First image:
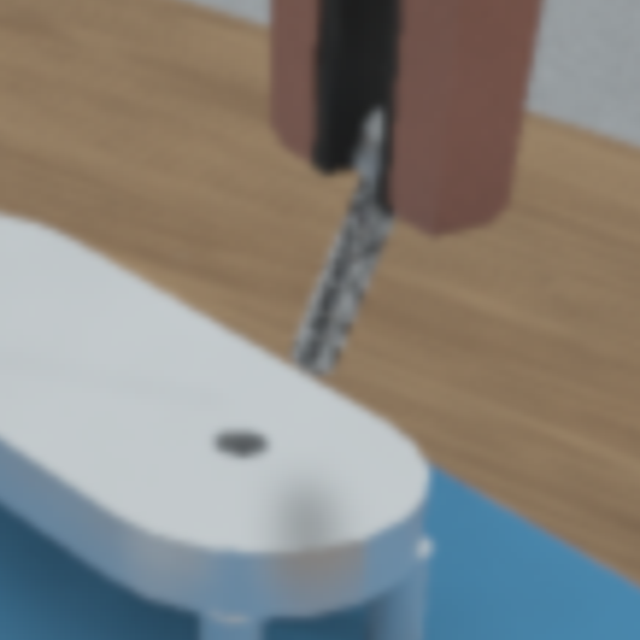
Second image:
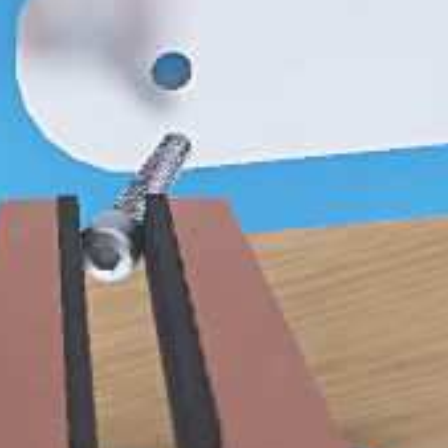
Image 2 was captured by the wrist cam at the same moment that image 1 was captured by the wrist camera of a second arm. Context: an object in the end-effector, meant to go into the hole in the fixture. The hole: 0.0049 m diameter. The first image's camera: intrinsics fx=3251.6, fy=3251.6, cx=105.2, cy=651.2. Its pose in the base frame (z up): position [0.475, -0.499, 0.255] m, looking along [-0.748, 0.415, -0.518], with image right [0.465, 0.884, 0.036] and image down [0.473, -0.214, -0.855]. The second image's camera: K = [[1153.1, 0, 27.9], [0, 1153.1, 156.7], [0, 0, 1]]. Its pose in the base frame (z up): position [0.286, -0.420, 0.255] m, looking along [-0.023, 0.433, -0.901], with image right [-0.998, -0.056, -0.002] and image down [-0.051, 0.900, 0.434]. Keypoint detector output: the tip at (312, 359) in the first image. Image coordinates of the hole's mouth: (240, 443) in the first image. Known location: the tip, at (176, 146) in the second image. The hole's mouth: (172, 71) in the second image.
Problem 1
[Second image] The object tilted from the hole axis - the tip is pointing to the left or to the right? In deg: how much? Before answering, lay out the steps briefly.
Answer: Tip at (176, 146)
20 mm back along its center line: (123, 226)
If it were straight, that would be at (199, 232)
The difference has a component of 71.3 px to the left
At about 9.98 px/mm, that's 71.3 / 9.98 = 7.1 mm
Its back end leans asin(7.1 / 20) = 21° that way, so its tip points to the right
Answer: 21° right
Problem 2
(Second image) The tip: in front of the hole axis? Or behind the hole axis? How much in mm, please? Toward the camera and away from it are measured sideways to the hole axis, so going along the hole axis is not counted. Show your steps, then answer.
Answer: The second image: tip at (176, 146), hole at (172, 71)
The first image: tip at (312, 359), hole at (240, 443)
Let g be the gap along the axis, d the offset away from the second image's camera, and s the offset to the right in the second image
s ≈ -1.9 mm
In the second image it looks 8.5 mm out along the axis: 0.38 g + 0.92 d + 0.02 s = 8.5
In the first image it looks 7.4 mm out along the axis: 0.89 g + 0.36 d + 0.28 s = 7.4
Solving: g = 6.2 mm, d = 6.7 mm
Answer: 6.7 mm behind
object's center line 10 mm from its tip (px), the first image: (346, 275)
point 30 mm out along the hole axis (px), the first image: (262, 109)
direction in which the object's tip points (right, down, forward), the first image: [-0.23, 0.63, 0.74]
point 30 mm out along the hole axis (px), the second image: (207, 187)
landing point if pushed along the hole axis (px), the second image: (170, 124)
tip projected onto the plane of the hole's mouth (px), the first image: (307, 425)
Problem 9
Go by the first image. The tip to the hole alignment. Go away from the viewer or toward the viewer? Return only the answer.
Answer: toward
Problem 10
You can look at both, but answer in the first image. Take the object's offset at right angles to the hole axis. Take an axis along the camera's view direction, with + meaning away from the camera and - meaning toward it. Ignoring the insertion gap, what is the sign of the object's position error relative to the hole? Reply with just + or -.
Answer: +
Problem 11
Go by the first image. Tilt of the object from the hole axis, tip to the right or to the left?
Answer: left
